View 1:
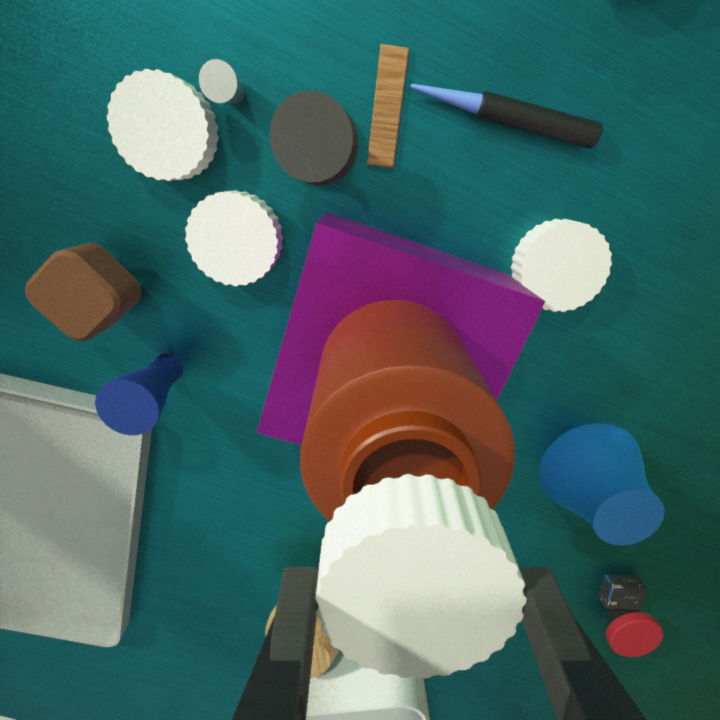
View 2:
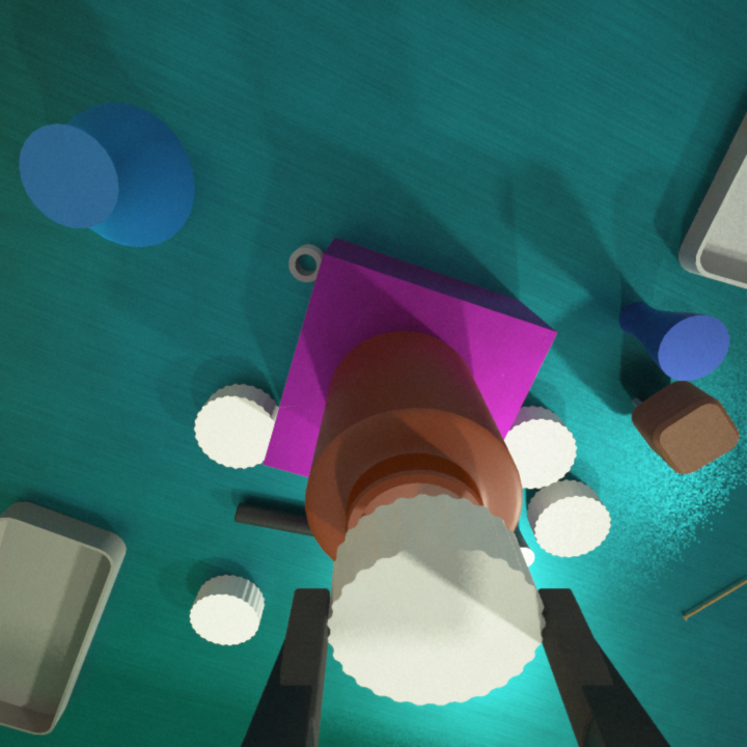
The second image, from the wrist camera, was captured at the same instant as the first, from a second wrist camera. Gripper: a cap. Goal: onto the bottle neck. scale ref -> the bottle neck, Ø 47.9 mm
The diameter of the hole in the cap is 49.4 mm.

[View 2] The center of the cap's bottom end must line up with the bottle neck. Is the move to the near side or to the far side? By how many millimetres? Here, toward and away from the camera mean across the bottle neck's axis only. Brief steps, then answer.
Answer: View 2: leading end at (427, 572), bottle neck at (416, 533)
View 1: leading end at (413, 550), bottle neck at (410, 489)
Let g be the gap along the axis, d the offset away from view 2's camera, and s the offset to the right in view 2
s ≈ 1.9 mm
In view 2 it looks 11.1 mm out along the axis: 0.64 g + 0.76 d - 0.01 s = 11.1
In view 1 it looks 17.4 mm out along the axis: 0.61 g - 0.79 d - 0.02 s = 17.4
Solving: g = 22.7 mm, d = -4.5 mm
Answer: Far side, 4.5 mm
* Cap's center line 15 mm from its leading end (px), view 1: (418, 592)
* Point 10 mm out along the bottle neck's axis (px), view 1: (413, 509)
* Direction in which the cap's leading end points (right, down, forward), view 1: [0.01, -0.37, 0.93]
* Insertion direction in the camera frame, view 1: [0.00, -0.37, 0.93]
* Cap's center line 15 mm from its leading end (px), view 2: (433, 616)
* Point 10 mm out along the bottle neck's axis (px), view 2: (419, 554)
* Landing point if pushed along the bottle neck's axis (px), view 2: (421, 521)
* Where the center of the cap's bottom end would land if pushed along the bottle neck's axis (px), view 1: (406, 501)
